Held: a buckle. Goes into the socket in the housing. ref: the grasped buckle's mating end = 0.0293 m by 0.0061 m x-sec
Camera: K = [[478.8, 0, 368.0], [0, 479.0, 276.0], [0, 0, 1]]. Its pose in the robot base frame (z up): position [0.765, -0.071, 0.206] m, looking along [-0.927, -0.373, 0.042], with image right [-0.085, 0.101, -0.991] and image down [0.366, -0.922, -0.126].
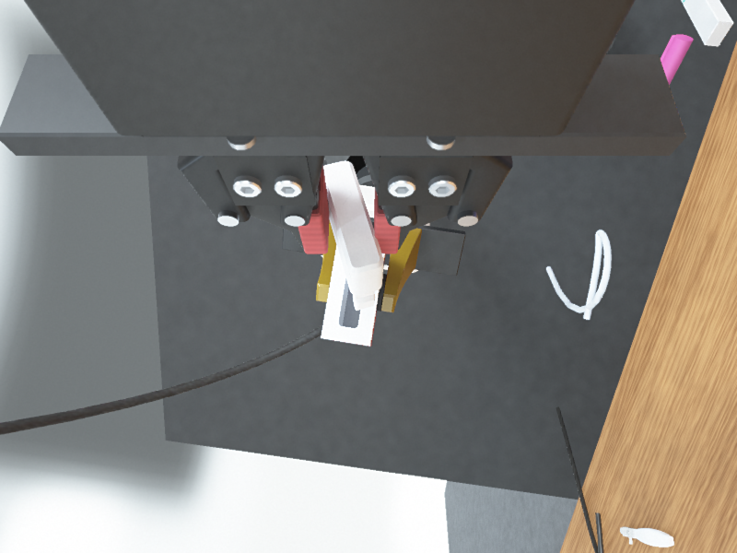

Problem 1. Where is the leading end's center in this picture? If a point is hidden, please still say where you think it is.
[354, 271]

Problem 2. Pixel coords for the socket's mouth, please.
[354, 284]

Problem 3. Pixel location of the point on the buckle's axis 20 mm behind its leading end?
[352, 242]

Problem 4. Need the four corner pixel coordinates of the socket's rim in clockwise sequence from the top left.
[351, 241], [371, 244], [357, 328], [337, 325]

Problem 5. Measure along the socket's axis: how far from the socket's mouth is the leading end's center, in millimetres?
Unclear from nearly end-on: about 2 to 20 mm. A look from the side would settle it.

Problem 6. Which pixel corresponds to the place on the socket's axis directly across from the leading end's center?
[352, 279]

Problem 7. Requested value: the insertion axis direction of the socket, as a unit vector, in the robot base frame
[-0.86, -0.50, 0.00]

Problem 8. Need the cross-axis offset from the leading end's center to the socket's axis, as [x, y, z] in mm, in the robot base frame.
[1.3, -2.3, 0.1]

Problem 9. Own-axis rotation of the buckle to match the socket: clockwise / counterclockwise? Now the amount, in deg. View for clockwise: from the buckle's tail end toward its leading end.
25° clockwise

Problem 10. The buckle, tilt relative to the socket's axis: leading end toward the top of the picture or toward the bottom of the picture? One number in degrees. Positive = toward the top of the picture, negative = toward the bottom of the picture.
-15

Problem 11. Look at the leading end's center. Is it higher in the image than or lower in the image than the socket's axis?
higher

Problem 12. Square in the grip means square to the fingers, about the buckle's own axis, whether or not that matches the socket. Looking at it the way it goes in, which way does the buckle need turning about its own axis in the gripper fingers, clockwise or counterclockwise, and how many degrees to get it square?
16° clockwise

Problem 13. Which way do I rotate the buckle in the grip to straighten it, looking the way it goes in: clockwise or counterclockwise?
clockwise

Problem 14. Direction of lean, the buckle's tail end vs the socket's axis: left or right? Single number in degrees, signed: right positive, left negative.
1

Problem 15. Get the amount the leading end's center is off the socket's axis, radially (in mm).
3
